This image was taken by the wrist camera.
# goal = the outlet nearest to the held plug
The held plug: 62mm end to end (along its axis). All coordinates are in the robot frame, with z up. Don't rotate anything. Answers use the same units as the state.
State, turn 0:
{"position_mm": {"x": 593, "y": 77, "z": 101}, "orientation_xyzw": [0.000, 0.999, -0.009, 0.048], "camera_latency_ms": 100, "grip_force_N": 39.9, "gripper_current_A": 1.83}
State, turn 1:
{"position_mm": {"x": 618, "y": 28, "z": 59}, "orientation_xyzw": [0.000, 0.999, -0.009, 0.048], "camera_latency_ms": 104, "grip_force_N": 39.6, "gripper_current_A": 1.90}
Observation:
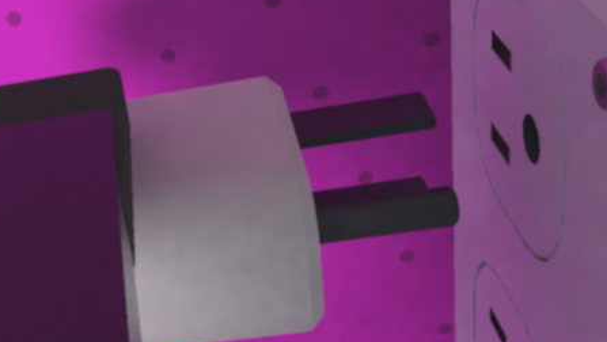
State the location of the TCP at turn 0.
{"x": 593, "y": 77, "z": 101}
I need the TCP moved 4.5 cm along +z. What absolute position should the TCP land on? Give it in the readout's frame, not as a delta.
{"x": 618, "y": 28, "z": 104}
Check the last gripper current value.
1.90 A
